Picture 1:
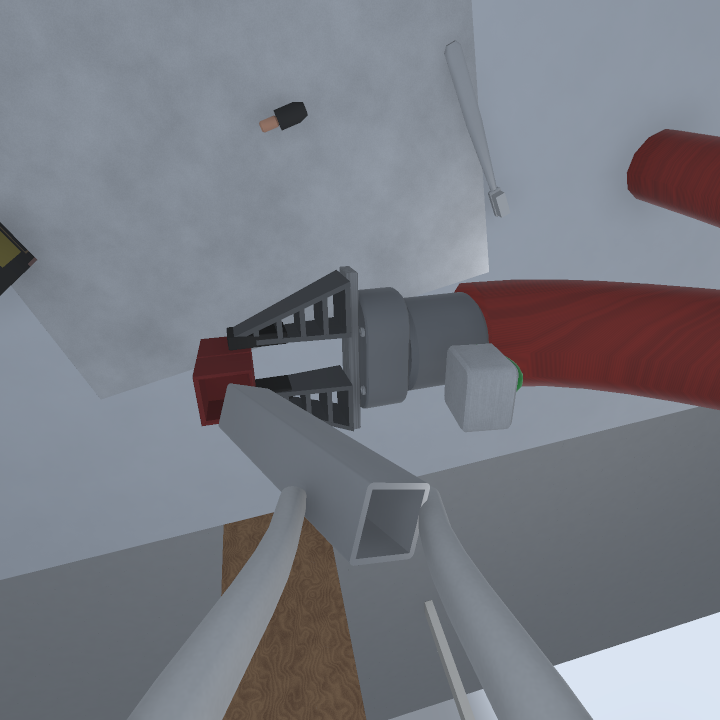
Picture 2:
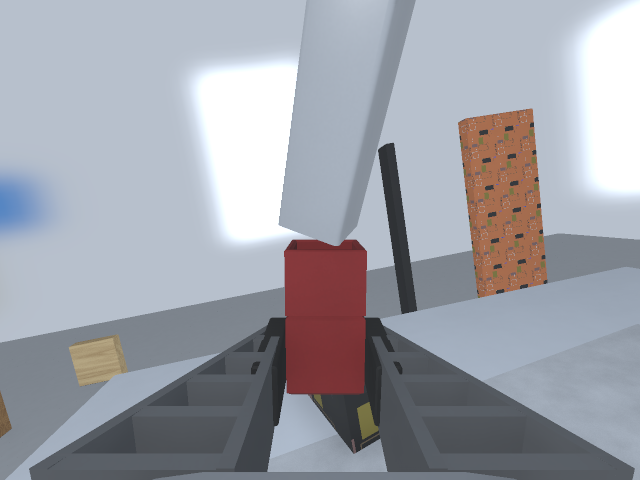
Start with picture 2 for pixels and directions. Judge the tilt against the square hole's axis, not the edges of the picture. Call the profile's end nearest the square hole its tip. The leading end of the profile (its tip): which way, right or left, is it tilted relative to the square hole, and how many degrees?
Left, 10°
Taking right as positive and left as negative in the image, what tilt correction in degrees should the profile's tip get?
10°
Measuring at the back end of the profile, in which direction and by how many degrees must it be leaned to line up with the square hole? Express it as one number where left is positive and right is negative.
+10°
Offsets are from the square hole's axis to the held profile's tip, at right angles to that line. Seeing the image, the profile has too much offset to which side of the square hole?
The left
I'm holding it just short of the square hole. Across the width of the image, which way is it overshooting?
To the left.
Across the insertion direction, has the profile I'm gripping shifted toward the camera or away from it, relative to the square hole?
It has shifted toward the camera.
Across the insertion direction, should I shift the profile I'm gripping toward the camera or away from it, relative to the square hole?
I should shift it away from the camera.
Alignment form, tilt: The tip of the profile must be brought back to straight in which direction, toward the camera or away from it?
The tip must be brought back 20° toward the camera.
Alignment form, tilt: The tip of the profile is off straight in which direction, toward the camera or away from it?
The tip is off straight by 20° away from the camera.
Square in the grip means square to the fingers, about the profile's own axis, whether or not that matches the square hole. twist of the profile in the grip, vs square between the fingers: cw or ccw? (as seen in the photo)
cw
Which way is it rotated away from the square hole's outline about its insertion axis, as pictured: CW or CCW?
CW
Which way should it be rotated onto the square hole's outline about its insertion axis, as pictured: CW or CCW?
CCW
